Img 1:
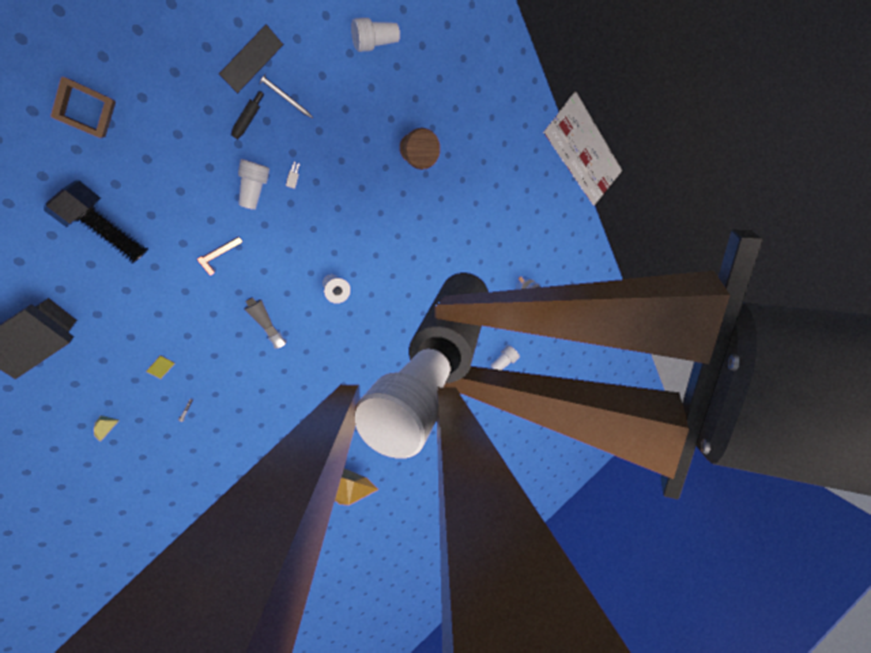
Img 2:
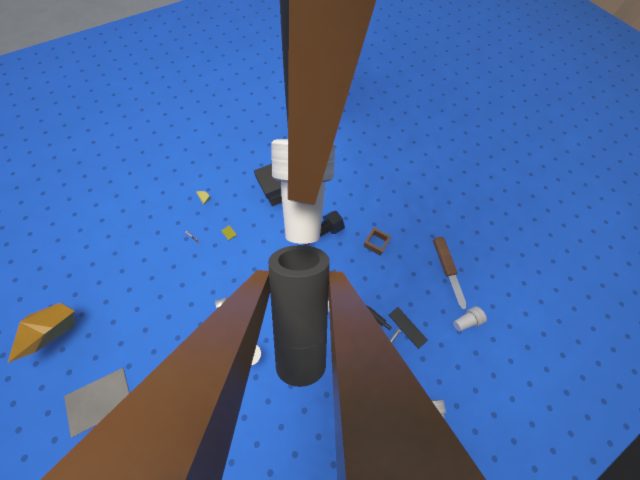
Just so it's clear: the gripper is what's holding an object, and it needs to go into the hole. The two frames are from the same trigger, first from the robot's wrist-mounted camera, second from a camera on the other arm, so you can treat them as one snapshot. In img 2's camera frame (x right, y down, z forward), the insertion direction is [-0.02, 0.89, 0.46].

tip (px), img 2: (302, 237)
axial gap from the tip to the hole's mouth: 10 mm
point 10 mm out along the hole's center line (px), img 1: (434, 369)
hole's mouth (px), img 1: (439, 356)
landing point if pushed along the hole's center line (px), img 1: (437, 352)
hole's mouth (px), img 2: (299, 259)
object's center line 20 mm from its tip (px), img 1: (411, 394)
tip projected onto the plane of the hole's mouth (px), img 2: (302, 258)
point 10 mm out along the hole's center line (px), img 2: (298, 238)
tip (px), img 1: (431, 365)
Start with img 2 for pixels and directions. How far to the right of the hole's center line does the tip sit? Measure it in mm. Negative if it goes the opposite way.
2
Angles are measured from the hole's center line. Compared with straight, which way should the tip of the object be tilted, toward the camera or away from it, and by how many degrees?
Away from the camera, 8°
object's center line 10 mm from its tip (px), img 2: (302, 214)
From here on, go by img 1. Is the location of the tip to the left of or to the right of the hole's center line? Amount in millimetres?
1 mm left
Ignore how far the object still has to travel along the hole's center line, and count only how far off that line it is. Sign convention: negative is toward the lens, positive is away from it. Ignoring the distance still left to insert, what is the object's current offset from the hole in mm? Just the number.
-1
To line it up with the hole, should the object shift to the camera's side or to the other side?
the other side
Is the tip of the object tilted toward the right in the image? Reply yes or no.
yes
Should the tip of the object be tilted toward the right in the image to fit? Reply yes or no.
no
